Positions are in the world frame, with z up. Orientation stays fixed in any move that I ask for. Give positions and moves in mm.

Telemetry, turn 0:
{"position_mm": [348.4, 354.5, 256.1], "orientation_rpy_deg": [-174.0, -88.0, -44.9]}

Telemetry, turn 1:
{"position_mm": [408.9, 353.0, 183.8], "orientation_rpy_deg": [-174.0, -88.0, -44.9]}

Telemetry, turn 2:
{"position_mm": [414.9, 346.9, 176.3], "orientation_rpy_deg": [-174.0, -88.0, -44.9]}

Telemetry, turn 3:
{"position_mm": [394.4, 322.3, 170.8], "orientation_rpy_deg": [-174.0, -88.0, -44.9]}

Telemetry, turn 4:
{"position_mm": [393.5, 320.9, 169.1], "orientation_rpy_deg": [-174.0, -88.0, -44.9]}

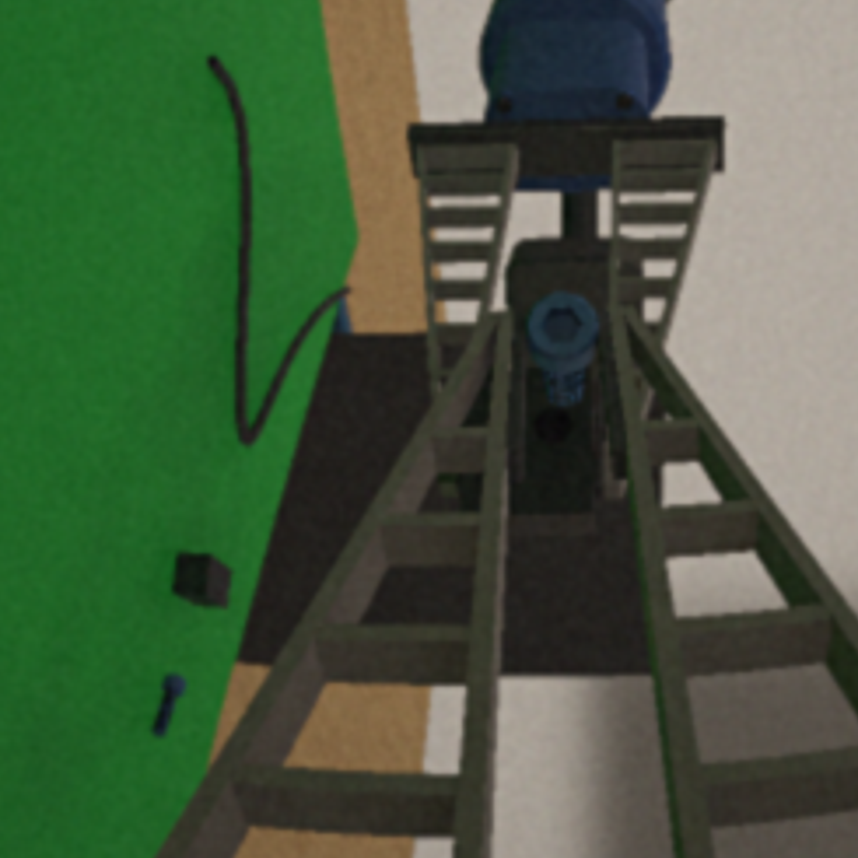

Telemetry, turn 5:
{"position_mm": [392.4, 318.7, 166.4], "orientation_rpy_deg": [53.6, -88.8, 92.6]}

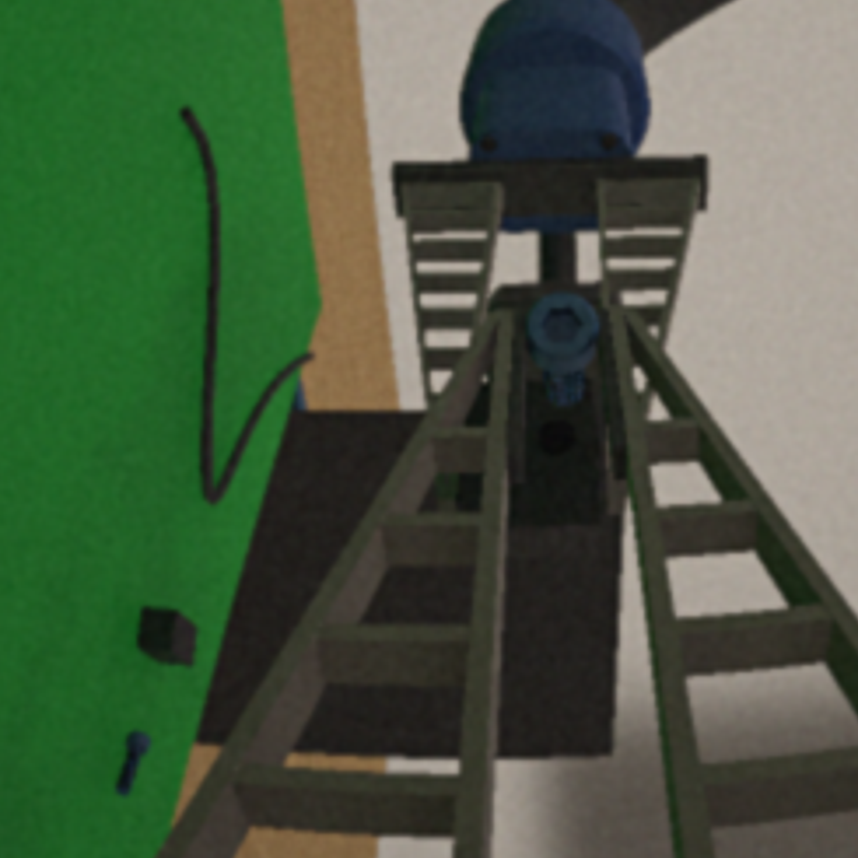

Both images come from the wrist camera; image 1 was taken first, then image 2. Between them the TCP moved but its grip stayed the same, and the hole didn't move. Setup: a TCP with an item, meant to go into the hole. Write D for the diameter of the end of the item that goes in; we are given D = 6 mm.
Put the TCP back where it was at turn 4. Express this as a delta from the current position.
[1.1, 2.2, 2.7]

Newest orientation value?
[53.6, -88.8, 92.6]
